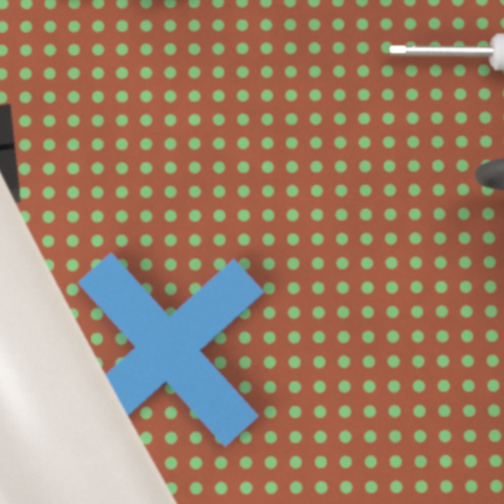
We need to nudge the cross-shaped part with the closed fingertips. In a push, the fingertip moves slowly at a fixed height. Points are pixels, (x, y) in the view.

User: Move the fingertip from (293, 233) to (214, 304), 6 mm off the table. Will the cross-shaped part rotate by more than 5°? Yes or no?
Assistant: No
